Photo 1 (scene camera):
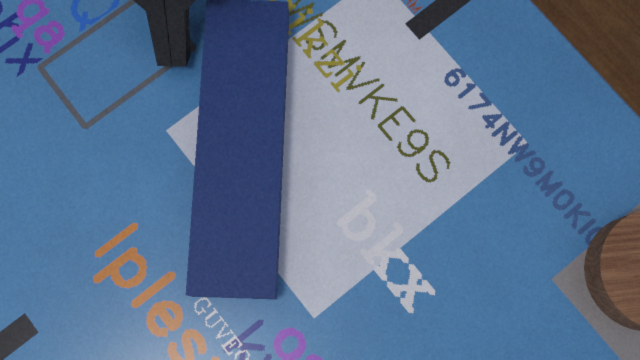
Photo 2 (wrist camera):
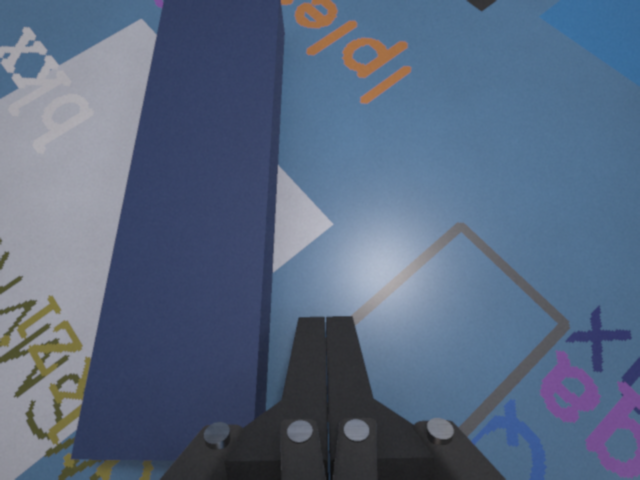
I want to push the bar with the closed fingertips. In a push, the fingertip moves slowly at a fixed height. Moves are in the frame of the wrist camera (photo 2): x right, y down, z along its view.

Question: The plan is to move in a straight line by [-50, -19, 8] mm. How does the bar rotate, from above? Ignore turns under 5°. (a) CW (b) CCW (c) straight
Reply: a

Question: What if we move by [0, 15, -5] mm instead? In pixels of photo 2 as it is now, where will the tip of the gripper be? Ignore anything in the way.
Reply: [326, 392]
